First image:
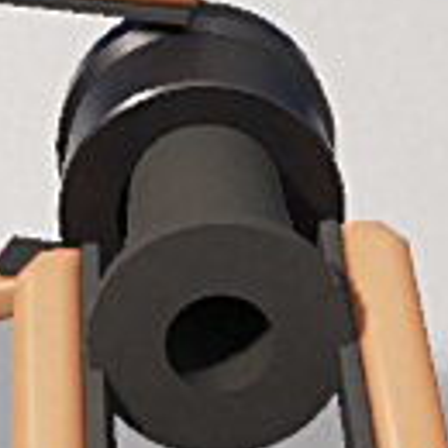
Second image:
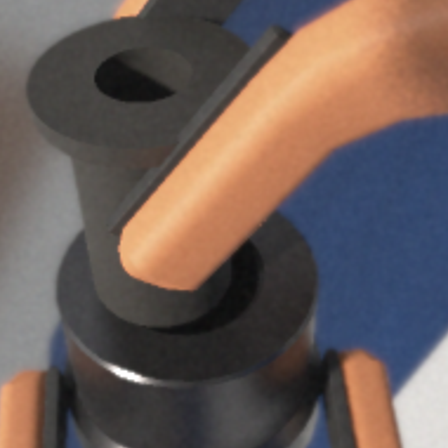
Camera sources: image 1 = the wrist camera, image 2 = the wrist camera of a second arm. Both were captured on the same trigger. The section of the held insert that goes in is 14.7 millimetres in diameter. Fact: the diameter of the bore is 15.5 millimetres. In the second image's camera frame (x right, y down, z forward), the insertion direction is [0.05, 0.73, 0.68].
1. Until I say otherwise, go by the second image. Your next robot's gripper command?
Shift the held insert 2.5 mm right. Then guide it straight in.
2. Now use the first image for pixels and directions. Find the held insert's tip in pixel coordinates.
(205, 196)
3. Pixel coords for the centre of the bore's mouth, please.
(202, 218)
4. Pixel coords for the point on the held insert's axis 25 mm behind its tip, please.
(219, 343)
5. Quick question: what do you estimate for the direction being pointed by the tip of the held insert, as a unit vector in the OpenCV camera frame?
[-0.03, -0.28, 0.96]
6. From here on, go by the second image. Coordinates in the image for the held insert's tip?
(162, 271)
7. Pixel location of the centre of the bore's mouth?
(186, 271)
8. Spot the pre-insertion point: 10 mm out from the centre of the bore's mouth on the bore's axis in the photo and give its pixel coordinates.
(181, 203)
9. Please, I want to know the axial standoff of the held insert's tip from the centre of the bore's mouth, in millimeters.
0.2 mm
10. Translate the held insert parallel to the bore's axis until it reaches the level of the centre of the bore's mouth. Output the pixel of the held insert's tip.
(162, 272)
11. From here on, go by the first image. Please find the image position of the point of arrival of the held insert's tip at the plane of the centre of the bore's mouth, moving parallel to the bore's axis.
(205, 195)
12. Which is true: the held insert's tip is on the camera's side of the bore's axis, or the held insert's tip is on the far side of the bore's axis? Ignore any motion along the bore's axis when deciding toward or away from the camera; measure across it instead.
camera's side
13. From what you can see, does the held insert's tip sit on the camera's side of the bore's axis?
yes
